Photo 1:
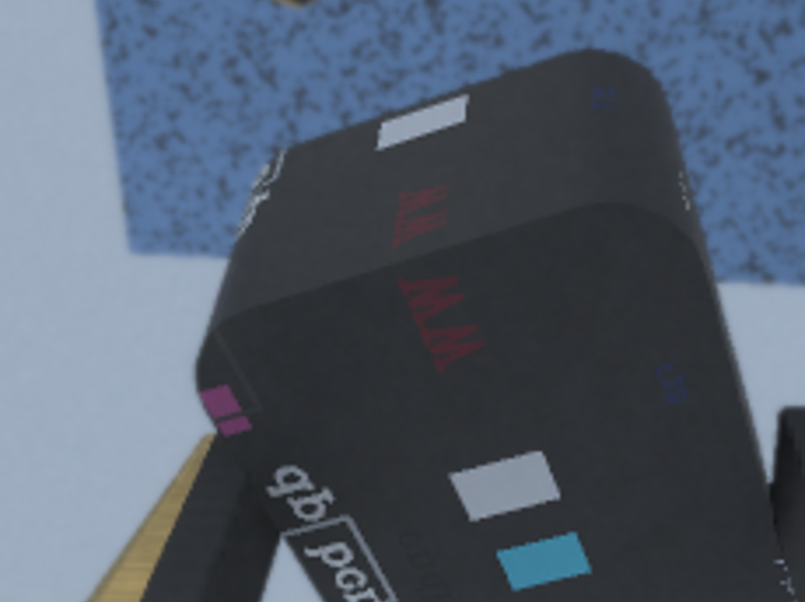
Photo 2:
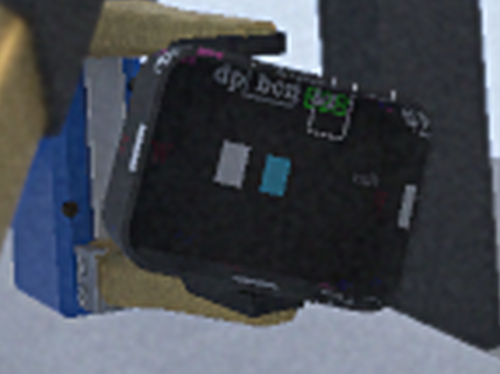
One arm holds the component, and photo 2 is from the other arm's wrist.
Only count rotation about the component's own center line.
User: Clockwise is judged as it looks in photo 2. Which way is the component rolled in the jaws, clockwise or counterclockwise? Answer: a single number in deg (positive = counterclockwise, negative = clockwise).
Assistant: -18

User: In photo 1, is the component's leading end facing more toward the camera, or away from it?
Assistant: Away
